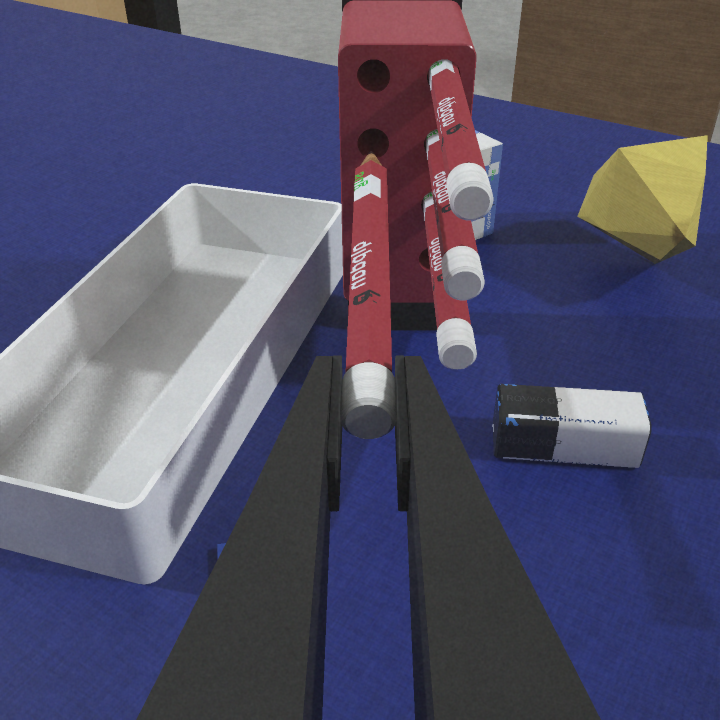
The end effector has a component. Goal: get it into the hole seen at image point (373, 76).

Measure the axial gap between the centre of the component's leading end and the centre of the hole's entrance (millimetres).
35.2 mm
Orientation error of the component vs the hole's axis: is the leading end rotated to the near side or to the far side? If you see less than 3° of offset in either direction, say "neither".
neither
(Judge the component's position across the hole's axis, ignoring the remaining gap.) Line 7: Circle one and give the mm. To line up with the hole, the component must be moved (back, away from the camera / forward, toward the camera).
Forward, toward the camera, 12.7 mm
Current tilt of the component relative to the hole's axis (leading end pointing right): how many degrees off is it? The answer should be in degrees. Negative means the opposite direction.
0
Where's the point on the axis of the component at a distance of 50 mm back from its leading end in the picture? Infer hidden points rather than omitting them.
(370, 228)
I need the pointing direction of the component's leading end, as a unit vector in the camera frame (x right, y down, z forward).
[0.01, -0.62, 0.78]
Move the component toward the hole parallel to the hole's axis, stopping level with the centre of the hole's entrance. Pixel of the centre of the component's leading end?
(371, 112)
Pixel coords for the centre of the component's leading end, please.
(371, 152)
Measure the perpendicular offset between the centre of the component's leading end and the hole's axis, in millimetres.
12.8 mm
